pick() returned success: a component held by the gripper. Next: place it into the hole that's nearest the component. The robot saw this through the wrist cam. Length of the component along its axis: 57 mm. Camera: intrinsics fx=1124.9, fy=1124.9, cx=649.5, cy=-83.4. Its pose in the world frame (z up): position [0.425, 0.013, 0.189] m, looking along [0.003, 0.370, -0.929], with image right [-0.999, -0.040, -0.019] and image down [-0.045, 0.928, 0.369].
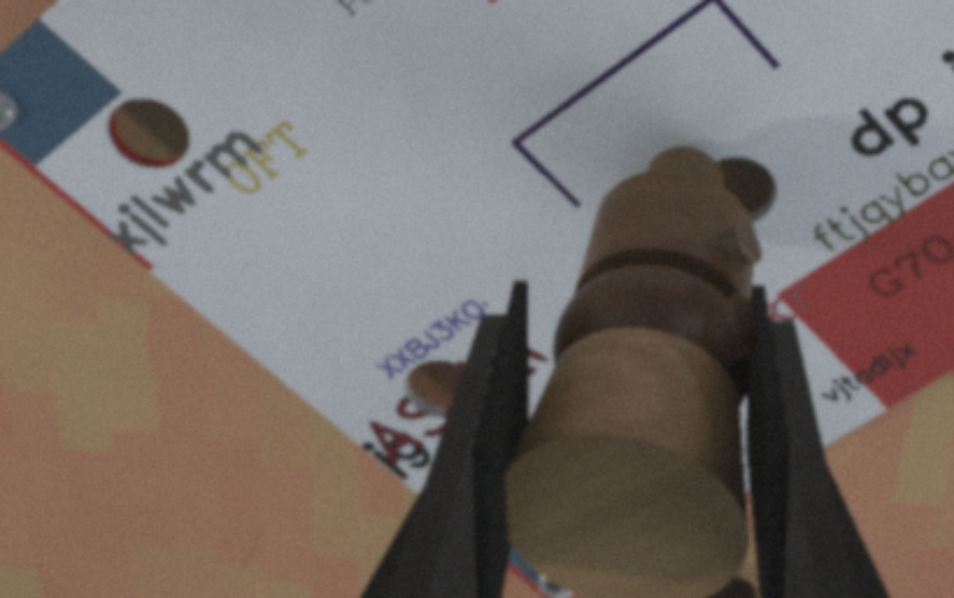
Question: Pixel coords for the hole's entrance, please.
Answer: (735, 192)

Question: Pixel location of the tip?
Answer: (685, 176)

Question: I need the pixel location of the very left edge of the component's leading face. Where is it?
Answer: (649, 175)

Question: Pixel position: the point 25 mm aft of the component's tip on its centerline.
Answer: (662, 300)

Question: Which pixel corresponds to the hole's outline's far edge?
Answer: (736, 225)

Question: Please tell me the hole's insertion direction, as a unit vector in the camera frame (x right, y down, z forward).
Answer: [0.02, -0.37, 0.93]

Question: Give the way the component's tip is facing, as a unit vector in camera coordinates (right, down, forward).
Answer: [0.15, -0.43, 0.89]

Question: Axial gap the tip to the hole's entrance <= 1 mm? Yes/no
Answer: Yes

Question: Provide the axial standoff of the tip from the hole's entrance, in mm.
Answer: 0.9

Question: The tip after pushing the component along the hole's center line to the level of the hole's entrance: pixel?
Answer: (685, 173)

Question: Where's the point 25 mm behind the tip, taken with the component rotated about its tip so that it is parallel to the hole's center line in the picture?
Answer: (687, 291)

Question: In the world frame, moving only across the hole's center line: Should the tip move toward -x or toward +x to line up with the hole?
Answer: -x

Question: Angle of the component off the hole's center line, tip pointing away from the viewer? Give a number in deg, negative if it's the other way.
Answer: -3

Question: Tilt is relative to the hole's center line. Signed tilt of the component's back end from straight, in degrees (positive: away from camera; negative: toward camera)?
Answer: +3°

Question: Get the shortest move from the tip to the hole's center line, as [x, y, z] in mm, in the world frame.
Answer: [-7.6, 3.0, 0.0]

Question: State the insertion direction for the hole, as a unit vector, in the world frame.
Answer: [0.00, 0.00, -1.00]

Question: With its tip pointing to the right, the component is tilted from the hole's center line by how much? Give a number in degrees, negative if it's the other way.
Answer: 7

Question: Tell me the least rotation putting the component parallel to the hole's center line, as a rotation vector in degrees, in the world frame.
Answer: [4, -7, 0]

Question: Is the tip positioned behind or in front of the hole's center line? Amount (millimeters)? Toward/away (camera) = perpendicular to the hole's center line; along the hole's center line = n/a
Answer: 3.8 mm in front

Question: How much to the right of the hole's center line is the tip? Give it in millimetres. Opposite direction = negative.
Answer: -7.2

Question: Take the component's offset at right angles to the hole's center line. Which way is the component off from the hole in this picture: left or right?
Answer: left

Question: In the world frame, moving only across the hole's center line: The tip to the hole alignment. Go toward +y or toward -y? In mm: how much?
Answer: 3.0 mm +y
